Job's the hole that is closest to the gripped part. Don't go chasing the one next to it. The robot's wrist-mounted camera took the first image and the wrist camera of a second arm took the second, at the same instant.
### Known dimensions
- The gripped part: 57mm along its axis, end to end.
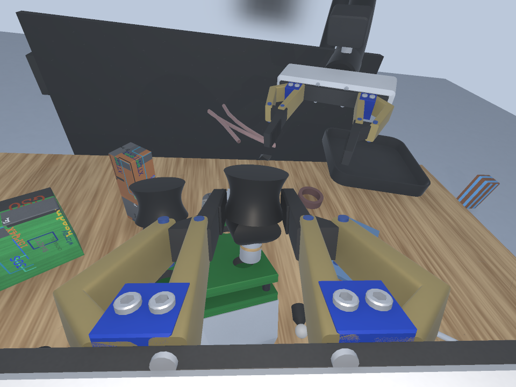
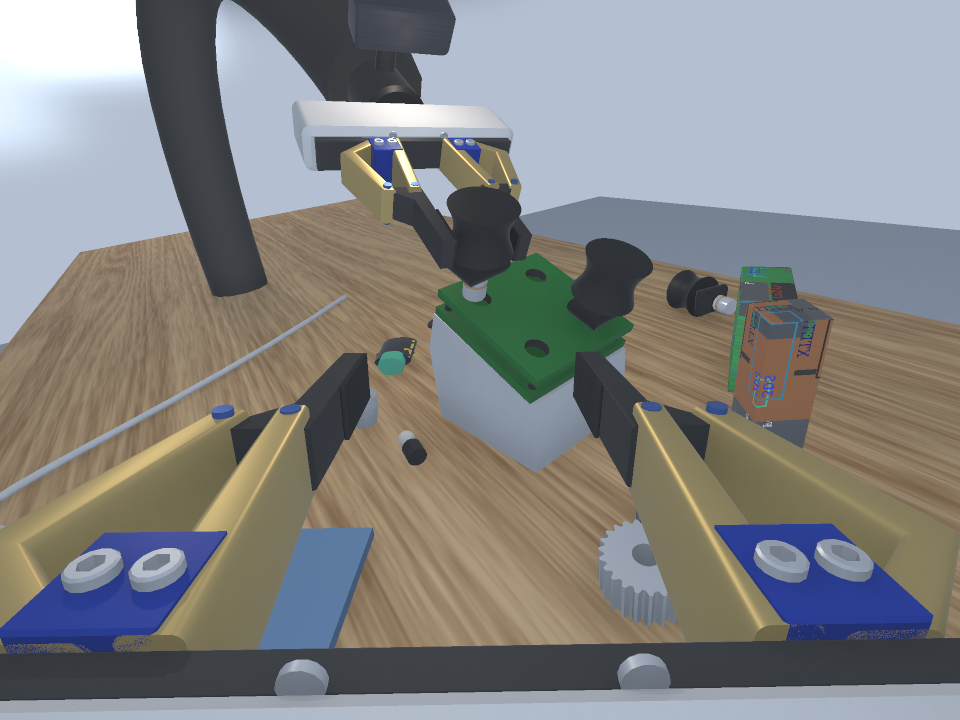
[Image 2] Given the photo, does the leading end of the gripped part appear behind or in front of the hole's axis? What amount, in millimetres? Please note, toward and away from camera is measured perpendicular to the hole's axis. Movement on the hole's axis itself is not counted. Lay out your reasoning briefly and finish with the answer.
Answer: Image 2: tip at [473, 294], hole at [479, 298]
Image 1: tip at [250, 257], hole at [243, 261]
Let g be the gap along the axis, d the offset away from image 2's camera, and s the offset to the right in image 2
s ≈ -3.9 mm
In image 2 it looks 1.4 mm out along the axis: 0.79 g + 0.61 d + 0.01 s = 1.4
In image 1 it looks 2.1 mm out along the axis: 0.83 g - 0.47 d + 0.3 s = 2.1
Solving: g = 3.0 mm, d = -1.6 mm
Final answer: In front, 1.6 mm
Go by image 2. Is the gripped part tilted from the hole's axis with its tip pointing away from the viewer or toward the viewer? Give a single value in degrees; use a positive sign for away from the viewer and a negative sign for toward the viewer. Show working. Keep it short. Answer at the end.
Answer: If it were straight, the gripped part would be seen about 53° from end-on
It's seen about 51° from end-on
Its rear end leans 53 - 51 = 2° toward the viewer, so its tip points away from the viewer
Final answer: 2
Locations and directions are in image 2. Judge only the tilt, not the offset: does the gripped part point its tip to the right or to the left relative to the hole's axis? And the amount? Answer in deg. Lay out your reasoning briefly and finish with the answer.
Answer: Tip at [473, 294]
50 mm back along its center line: [482, 217]
If it were straight, that would be at [489, 216]
The difference has a component of 6.4 px to the left
At about 1.99 px/mm, that's 6.4 / 1.99 = 3.2 mm
Its rear end leans asin(3.2 / 50) = 4° that way, so its tip points to the right
Final answer: Right, 4°
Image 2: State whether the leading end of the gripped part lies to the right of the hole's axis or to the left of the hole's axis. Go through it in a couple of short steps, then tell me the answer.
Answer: Tip at [473, 294], hole at [479, 298]
Gap along the axis ≈ 3.1 mm
Pushed straight in, it lands at [473, 298]
Its miss has a component of 6.7 px to the left
Scale that way ≈ 1.72 px/mm
Offset = 6.7 / 1.72 = 3.9 mm
Final answer: Left
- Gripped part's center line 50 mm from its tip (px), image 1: [255, 182]
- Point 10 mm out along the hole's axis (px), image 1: [243, 248]
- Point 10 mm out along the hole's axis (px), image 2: [482, 284]
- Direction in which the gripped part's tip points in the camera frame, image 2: [-0.10, 0.67, 0.73]
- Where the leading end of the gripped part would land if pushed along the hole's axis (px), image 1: [250, 262]
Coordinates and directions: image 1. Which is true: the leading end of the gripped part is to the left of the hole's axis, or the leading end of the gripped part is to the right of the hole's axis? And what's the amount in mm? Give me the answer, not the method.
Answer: Right, 4.2 mm
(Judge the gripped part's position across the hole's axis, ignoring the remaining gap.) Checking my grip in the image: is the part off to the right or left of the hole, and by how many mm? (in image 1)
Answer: Right, 4.2 mm
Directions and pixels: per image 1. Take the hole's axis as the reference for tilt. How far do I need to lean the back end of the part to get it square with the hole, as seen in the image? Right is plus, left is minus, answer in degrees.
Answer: -4°
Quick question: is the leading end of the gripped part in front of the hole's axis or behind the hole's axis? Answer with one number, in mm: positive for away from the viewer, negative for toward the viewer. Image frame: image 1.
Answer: -0.7
